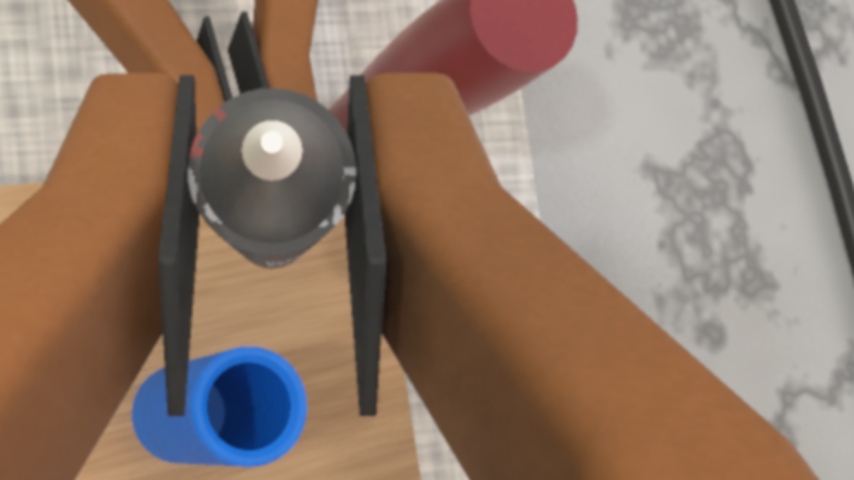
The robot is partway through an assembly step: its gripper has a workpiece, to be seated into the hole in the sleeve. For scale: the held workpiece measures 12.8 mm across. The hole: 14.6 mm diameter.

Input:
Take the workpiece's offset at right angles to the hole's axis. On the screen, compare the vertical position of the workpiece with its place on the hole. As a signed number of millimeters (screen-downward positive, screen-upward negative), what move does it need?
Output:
+27 mm
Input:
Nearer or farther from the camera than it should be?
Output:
farther
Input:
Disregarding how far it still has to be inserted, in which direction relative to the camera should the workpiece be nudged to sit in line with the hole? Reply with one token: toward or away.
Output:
toward
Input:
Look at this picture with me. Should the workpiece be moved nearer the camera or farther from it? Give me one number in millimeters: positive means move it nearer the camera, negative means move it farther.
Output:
+12 mm
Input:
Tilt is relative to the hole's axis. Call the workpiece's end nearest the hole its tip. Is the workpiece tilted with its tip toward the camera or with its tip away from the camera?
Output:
It's tilted 18.2° with its tip away from the camera.
